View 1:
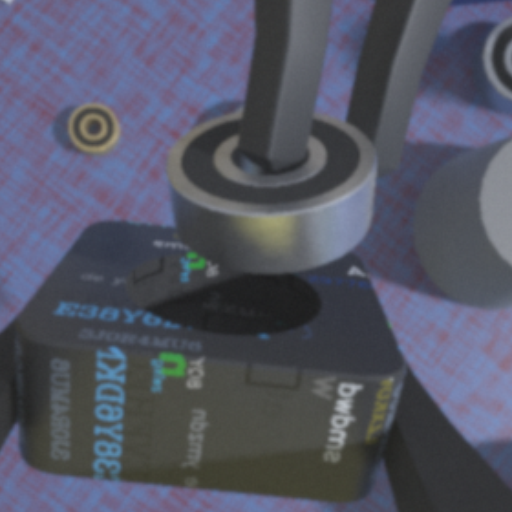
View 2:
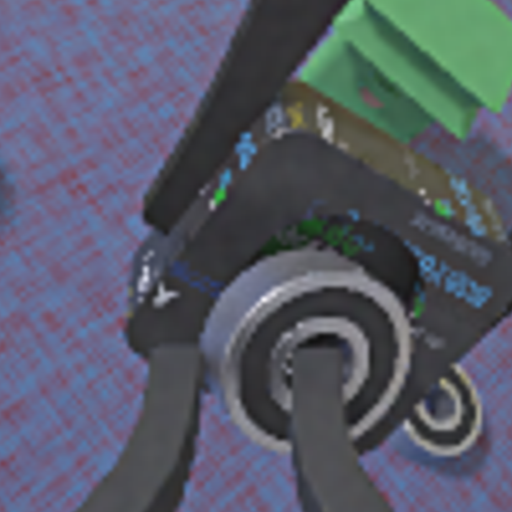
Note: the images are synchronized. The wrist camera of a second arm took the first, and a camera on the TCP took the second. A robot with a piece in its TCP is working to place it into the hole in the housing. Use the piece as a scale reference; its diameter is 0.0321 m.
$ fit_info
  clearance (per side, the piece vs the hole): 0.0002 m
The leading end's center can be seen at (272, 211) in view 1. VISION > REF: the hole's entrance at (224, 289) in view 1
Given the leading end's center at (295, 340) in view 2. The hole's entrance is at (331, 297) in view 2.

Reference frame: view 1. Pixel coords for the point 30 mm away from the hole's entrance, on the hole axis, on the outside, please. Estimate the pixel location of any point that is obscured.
(247, 101)

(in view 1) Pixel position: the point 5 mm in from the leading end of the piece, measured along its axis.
(271, 184)

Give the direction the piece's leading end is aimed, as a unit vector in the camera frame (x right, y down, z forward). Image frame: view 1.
[0.04, 0.73, 0.68]

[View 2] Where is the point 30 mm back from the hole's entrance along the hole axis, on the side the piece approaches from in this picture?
(351, 404)

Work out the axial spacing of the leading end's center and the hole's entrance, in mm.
13 mm

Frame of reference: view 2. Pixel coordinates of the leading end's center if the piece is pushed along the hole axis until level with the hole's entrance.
(289, 297)

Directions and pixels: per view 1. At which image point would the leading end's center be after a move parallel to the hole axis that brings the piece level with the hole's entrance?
(261, 284)

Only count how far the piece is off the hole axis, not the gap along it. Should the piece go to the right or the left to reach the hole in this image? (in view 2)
The right

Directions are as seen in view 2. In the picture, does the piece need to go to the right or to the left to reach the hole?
It needs to go to the right.

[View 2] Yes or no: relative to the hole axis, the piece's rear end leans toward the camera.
Yes

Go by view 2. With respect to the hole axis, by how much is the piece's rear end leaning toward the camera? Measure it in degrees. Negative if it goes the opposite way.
+7

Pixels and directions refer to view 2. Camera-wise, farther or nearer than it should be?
Nearer

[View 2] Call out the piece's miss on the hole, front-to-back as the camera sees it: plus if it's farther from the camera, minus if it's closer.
-1 mm

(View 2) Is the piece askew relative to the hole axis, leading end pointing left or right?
Left

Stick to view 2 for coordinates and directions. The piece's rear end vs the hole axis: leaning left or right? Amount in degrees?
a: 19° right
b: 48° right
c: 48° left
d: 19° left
a

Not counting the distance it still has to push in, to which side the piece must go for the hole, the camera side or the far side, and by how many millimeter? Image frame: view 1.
To the camera side, 4 mm.
